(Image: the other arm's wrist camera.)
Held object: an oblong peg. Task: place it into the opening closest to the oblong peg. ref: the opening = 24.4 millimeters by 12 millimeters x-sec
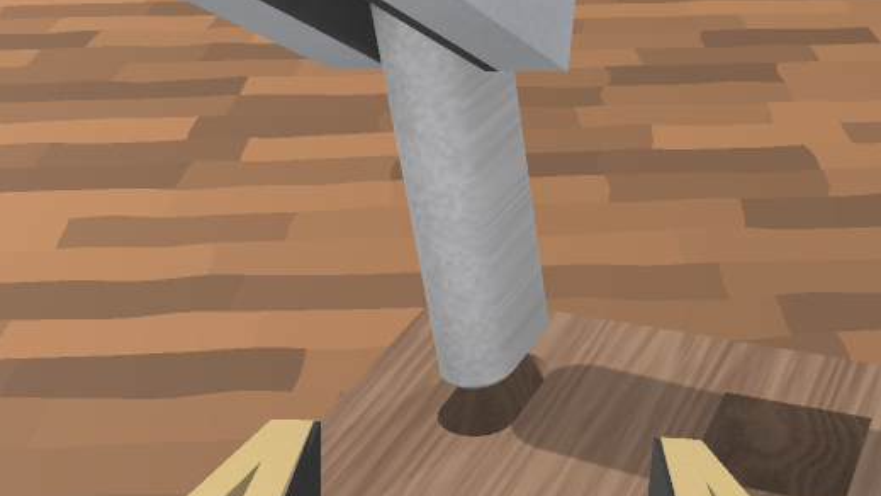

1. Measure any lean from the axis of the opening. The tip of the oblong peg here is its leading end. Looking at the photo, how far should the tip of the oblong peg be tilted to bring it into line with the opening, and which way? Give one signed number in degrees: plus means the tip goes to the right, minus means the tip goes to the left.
-5°

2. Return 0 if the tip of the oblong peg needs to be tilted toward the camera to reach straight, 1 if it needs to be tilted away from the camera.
1

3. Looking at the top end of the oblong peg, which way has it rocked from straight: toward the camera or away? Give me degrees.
Away from the camera, 2°

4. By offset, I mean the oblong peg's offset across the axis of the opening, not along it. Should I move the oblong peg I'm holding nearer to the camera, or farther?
I should move it nearer.

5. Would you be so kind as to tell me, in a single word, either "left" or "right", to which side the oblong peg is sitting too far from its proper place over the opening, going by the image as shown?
right
